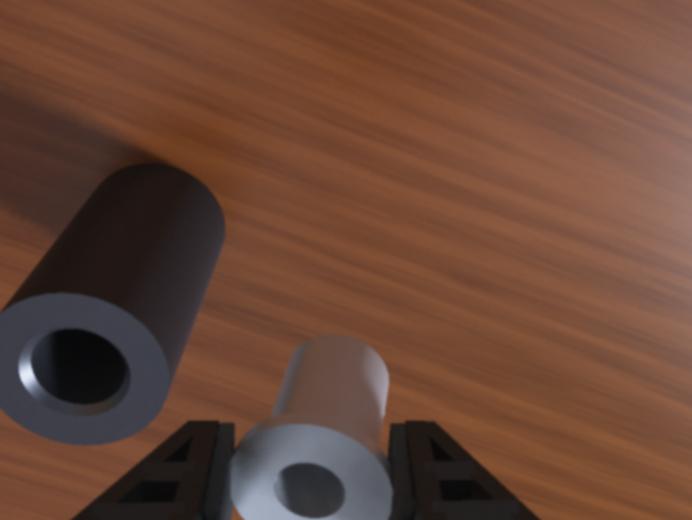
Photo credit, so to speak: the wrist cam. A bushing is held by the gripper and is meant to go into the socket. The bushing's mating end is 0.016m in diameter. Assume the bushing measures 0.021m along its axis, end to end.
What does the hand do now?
Tilt the bushing's tail end 6° to the right, pivoting on its leading end. Move the bushing 41 mm to the left and 22 mm further from the camera. Then push it straight in.

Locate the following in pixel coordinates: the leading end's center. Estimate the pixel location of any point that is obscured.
(337, 377)

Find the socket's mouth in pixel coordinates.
(75, 372)

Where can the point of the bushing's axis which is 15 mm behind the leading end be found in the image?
(319, 452)

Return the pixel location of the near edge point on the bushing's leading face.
(353, 338)

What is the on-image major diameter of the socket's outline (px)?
97

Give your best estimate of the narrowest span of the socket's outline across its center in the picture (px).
74

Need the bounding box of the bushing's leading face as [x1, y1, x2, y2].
[287, 334, 388, 418]

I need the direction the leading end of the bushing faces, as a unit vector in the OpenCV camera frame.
[0.11, -0.34, 0.93]

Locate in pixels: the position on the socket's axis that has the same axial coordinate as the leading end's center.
(50, 417)

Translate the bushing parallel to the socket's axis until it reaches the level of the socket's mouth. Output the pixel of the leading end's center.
(340, 334)
